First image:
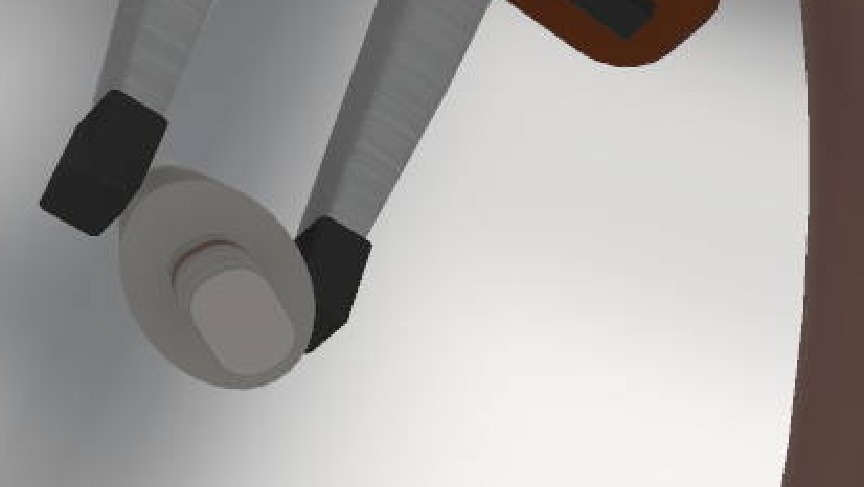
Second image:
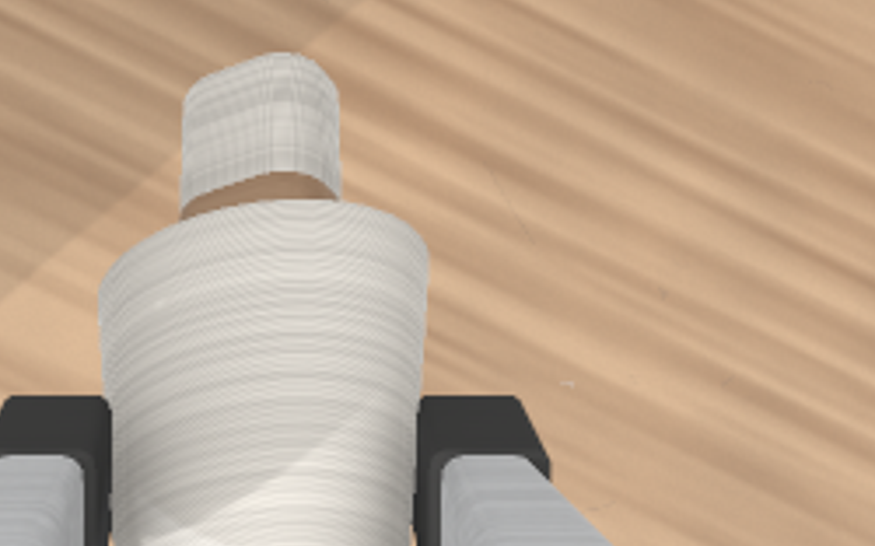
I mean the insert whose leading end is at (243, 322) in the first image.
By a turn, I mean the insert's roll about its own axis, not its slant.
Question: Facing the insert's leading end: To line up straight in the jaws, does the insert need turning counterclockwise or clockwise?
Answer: Counterclockwise
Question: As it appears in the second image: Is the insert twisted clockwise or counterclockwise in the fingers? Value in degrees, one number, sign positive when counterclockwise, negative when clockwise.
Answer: 28.9
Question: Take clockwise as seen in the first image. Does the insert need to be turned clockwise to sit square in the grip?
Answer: No
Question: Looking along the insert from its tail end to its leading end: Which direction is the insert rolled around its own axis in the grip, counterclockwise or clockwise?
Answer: Counterclockwise
